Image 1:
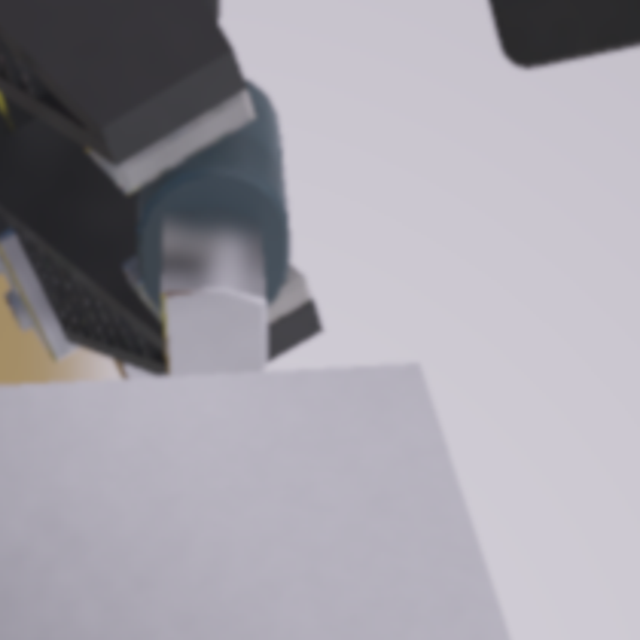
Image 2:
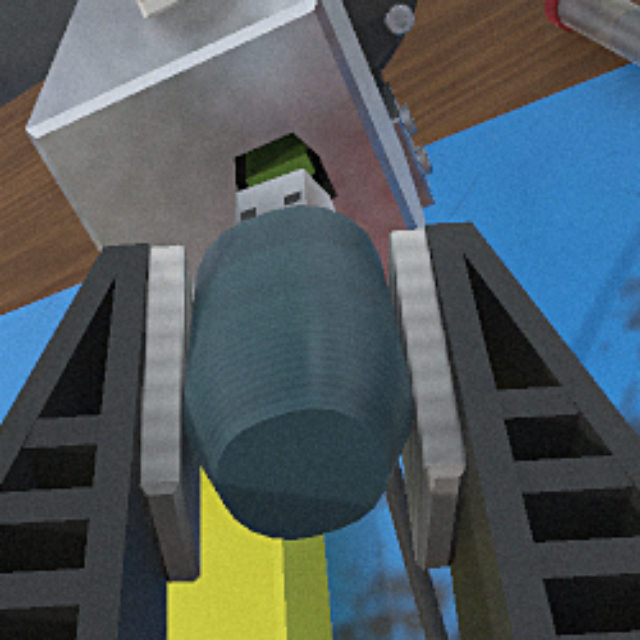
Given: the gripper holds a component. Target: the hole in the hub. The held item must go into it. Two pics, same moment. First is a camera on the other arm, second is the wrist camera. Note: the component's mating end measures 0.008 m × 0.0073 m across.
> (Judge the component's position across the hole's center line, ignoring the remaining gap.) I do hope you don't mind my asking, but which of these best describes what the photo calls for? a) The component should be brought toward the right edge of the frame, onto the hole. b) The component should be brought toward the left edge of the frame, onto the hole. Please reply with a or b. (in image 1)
b

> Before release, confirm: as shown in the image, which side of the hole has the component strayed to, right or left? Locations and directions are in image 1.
Right

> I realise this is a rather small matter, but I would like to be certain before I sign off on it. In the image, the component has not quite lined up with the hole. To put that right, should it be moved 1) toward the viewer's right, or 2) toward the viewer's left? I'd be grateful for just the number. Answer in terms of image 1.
2

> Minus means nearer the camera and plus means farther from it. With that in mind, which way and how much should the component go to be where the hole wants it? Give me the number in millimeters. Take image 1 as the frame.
+1.1 mm

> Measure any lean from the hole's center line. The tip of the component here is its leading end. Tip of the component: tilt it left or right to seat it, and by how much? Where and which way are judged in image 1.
Right by 4.0°

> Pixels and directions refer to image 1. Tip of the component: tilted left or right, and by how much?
Left by 4.0°
